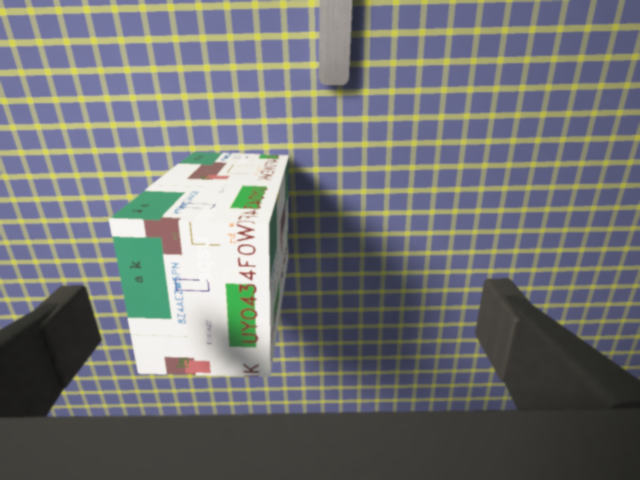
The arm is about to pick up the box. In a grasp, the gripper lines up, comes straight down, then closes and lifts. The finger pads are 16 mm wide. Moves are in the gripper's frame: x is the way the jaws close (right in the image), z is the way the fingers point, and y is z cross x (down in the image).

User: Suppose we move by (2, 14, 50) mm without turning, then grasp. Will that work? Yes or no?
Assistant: No

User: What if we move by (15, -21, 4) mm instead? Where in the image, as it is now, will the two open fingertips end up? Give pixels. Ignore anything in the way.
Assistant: (141, 237) and (543, 231)

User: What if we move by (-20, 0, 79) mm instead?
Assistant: (138, 212) and (370, 208)

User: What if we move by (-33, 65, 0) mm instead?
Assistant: (45, 473) and (353, 469)

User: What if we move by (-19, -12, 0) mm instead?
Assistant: (9, 275) and (410, 268)
